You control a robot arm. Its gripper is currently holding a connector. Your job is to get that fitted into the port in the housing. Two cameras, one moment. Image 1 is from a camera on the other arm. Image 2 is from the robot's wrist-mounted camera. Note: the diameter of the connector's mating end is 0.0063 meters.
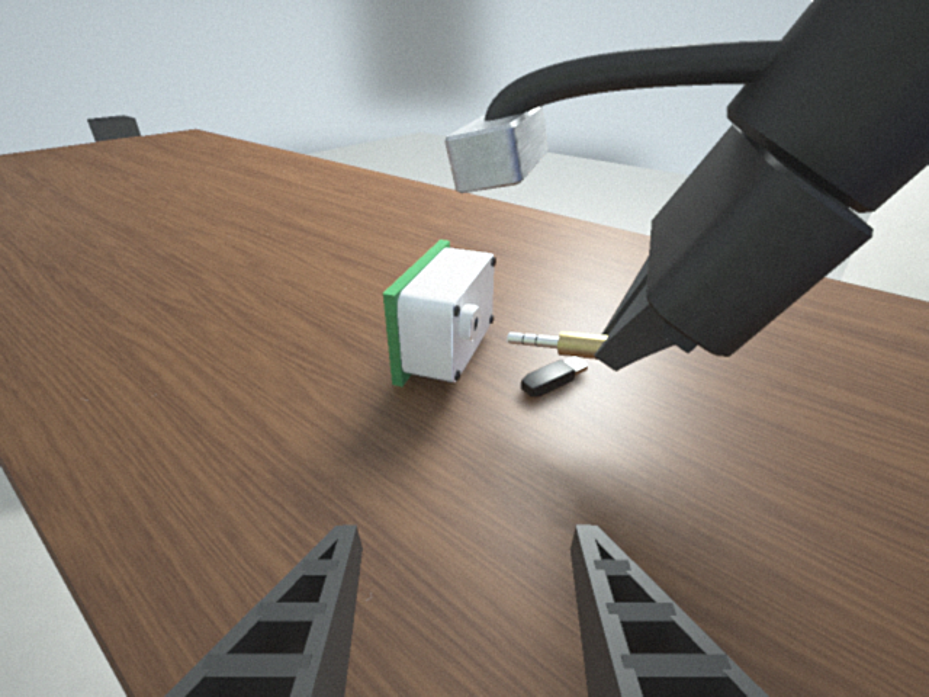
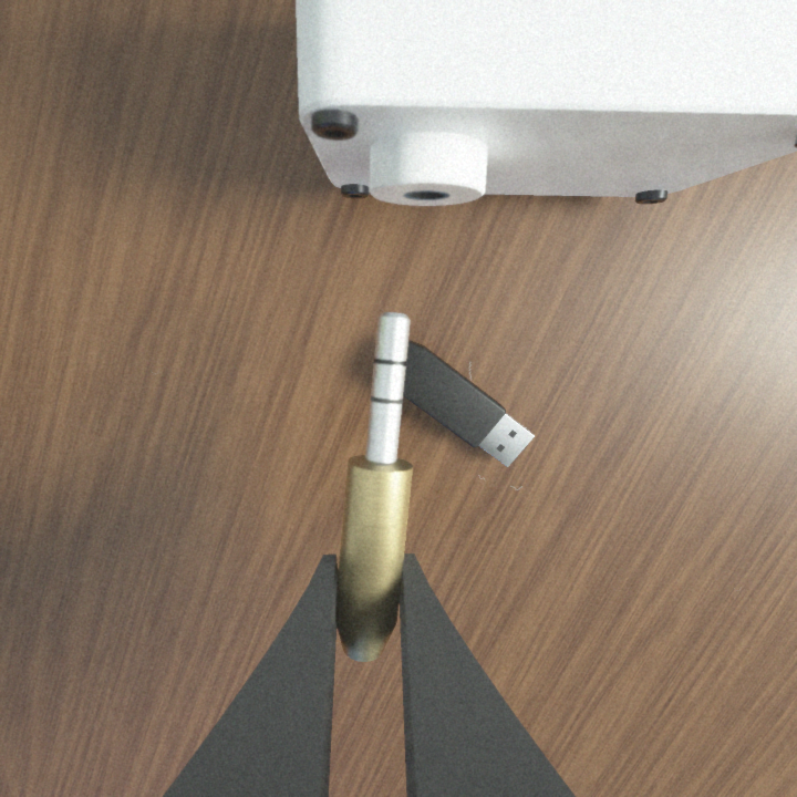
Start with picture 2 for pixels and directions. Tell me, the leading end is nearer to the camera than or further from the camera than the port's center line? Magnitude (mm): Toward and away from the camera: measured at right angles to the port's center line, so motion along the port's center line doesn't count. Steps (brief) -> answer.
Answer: Picture 2: leading end at (394, 313), port at (426, 195)
Picture 1: leading end at (508, 337), port at (475, 323)
Let g be the gap along the axis, d the offset away from picture 2's camera, and s the offset to the right in picture 2
s ≈ -5.5 mm
In picture 2 it looks 21.1 mm out along the axis: 0.98 g + 0.19 d + 0.01 s = 21.1
In picture 1 it looks 4.7 mm across the axis (down is positive): 0.83 d - 0.56 s = 4.7
Solving: g = 21.2 mm, d = 2.0 mm
Answer: further, 2.0 mm
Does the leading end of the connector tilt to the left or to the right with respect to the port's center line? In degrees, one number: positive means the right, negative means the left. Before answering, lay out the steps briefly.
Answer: Leading end at (394, 313)
50 mm back along its center line: (371, 557)
If it were straight, that would be at (390, 542)
The difference has a component of 17.2 px to the left
At about 4.66 px/mm, that's 17.2 / 4.66 = 3.7 mm
Its tail end leans asin(3.7 / 50) = 4° that way, so its leading end points to the right
Answer: 4
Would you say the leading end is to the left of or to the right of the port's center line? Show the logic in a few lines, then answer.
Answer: Leading end at (394, 313), port at (426, 195)
Gap along the axis ≈ 21.2 mm
Pushed straight in, it lands at (396, 197)
Its miss has a component of 29.9 px to the left
Scale that way ≈ 5.47 px/mm
Offset = 29.9 / 5.47 = 5.5 mm
Answer: left
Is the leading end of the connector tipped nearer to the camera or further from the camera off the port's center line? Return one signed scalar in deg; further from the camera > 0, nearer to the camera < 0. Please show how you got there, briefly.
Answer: If it were straight, the connector would be seen about 93° from end-on
It's seen about 85° from end-on
Its tail end leans 93 - 85 = 8° nearer to the camera, so its leading end points further from the camera
Answer: 8
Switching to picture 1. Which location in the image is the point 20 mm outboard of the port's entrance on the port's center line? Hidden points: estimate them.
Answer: (508, 329)
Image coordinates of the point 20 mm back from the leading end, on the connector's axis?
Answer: (542, 341)
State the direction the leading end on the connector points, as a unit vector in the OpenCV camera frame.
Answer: [-0.91, -0.11, 0.40]
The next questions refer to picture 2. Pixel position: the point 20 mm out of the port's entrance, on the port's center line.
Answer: (423, 308)
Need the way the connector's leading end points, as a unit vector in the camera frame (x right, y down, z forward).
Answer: [0.09, -0.99, -0.10]
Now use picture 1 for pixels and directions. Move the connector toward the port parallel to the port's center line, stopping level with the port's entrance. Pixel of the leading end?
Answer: (472, 331)
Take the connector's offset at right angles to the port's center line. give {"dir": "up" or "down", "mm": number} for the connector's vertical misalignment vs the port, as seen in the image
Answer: {"dir": "down", "mm": 4.7}
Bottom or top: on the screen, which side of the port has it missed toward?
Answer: bottom
